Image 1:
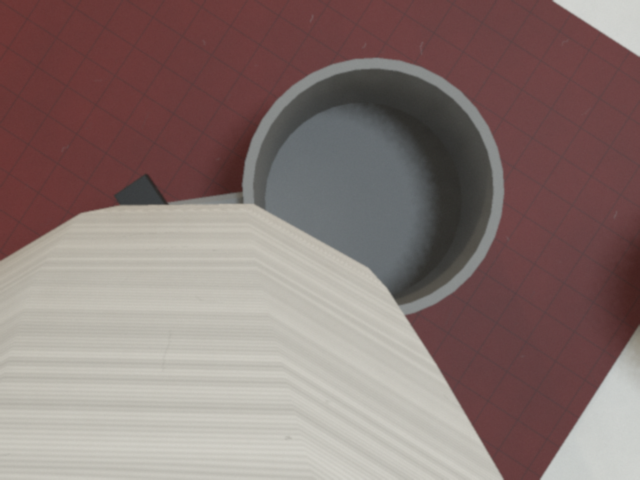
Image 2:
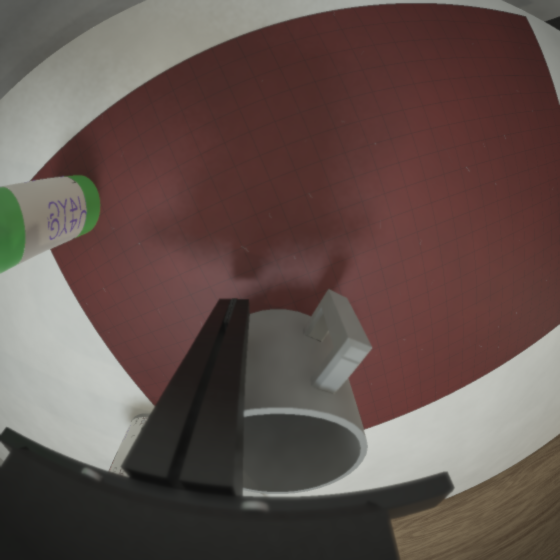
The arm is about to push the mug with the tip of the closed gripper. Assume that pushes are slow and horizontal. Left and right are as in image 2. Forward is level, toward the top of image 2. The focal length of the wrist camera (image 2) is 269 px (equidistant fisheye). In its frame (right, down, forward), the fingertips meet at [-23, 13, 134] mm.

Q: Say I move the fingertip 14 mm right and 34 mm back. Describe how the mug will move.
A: It slides along with almost no turn.
